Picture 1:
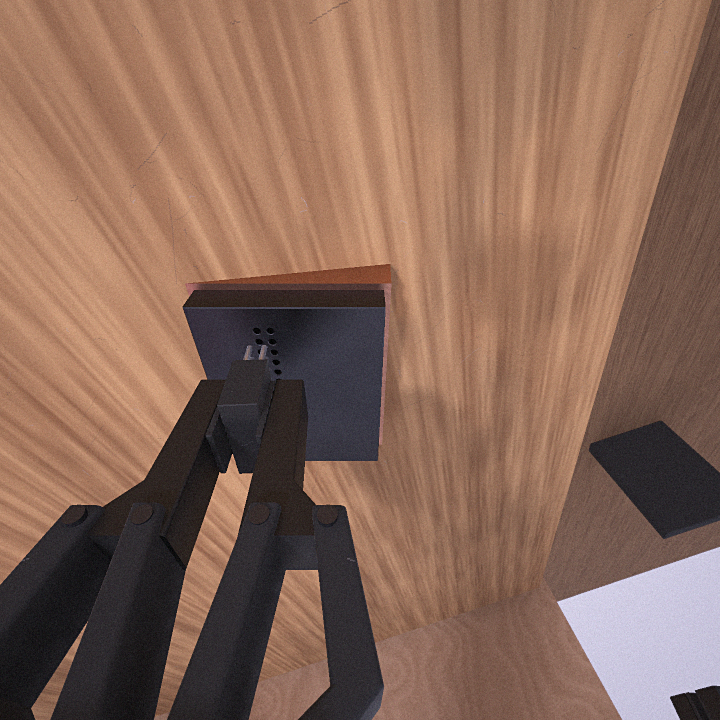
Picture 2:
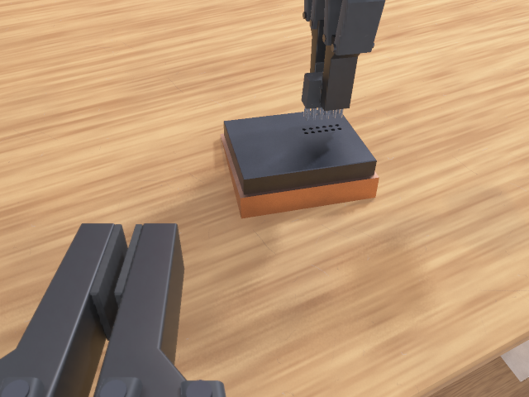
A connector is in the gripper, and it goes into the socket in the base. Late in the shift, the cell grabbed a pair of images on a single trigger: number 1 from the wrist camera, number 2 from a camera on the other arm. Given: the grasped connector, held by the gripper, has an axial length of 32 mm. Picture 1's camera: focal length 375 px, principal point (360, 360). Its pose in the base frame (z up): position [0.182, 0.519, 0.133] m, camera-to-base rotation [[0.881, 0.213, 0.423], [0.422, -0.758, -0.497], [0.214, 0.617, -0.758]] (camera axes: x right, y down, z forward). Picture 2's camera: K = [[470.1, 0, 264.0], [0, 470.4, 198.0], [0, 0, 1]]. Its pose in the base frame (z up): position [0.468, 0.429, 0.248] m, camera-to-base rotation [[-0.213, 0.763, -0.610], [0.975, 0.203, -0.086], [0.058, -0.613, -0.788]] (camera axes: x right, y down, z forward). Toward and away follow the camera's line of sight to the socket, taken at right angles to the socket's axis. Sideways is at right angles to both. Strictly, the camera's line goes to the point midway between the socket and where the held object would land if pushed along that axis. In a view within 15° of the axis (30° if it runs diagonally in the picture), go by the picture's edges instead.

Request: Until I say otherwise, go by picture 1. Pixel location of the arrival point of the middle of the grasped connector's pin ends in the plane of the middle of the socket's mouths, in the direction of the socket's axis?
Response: (268, 358)

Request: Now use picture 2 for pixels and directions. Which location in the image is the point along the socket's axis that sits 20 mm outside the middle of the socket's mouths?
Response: (324, 104)

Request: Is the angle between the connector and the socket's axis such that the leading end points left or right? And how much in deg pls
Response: left, 3.0 degrees

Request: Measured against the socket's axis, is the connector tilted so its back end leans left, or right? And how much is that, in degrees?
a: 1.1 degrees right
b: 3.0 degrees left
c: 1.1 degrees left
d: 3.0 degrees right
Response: d

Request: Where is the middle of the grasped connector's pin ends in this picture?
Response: (322, 116)

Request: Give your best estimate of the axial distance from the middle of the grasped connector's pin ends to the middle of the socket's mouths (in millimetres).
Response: 10.2 mm

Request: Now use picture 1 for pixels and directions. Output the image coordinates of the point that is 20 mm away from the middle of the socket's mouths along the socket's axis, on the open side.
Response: (258, 393)

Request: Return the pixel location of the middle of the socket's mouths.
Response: (268, 357)

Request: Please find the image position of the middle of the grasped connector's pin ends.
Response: (262, 375)

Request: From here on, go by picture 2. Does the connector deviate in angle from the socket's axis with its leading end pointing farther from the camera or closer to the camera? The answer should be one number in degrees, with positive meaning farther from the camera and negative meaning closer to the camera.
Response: +2.3

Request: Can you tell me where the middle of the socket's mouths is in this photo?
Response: (321, 128)

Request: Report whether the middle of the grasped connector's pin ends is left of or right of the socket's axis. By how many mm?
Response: left, 0.2 mm

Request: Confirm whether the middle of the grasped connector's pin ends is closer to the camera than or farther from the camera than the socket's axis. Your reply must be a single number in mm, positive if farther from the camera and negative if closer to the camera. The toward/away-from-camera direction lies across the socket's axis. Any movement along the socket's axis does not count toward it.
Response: +0.2

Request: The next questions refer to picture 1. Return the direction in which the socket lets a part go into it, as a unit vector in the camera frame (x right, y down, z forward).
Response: [0.00, -0.63, 0.78]

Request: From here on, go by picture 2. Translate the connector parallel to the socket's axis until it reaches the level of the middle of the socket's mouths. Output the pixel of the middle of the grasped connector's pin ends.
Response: (321, 128)

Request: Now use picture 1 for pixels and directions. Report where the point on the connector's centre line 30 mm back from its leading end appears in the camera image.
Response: (248, 436)
